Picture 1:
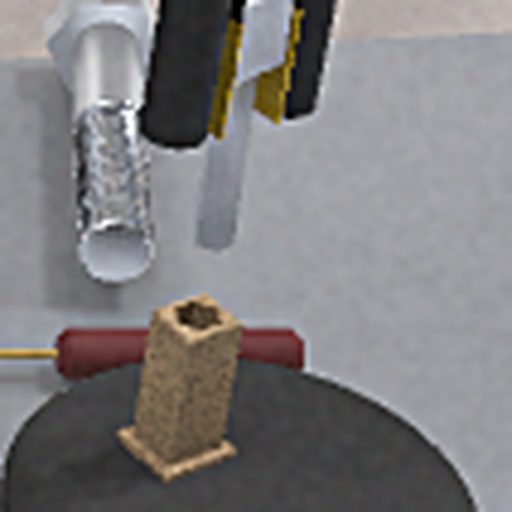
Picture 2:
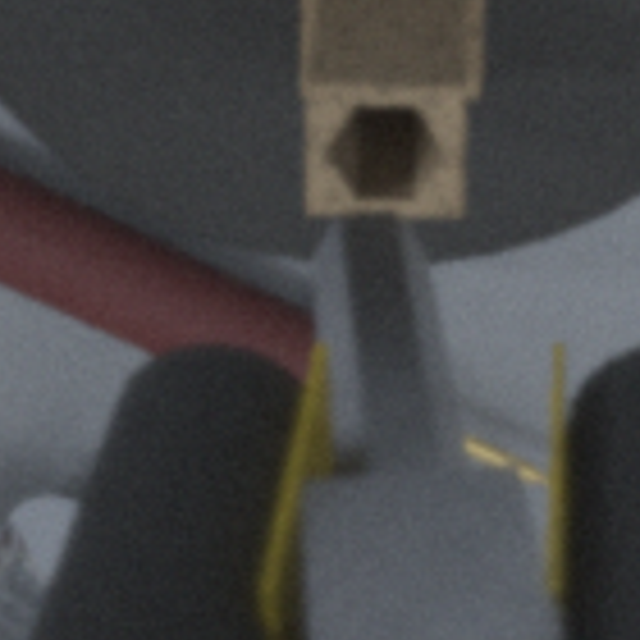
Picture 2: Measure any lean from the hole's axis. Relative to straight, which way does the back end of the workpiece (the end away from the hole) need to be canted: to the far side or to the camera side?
Far side

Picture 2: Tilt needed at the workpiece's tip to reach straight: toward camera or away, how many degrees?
Toward, 3.5°

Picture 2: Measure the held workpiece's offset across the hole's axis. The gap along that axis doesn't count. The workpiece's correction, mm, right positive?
0.7 mm

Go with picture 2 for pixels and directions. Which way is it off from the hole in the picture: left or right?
Left

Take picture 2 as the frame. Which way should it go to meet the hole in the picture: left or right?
Right

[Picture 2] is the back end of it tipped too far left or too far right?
right

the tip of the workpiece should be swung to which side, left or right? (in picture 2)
right
